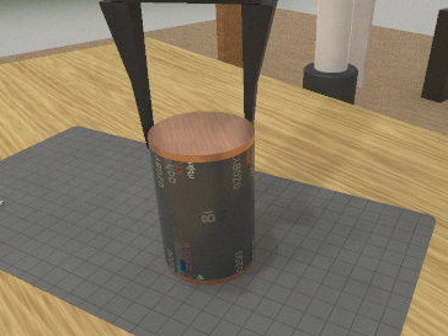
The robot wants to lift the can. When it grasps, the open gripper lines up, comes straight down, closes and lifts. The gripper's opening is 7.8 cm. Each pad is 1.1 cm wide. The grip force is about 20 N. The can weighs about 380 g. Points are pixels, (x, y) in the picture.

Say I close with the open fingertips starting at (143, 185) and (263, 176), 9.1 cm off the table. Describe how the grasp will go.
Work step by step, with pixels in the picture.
Way in: clear.
The fingers overlap it by 1.9 cm from their tips.
They meet a corner or a slope.
That's too steep for friction to hold.
Answer: It slips out as the fingers close.
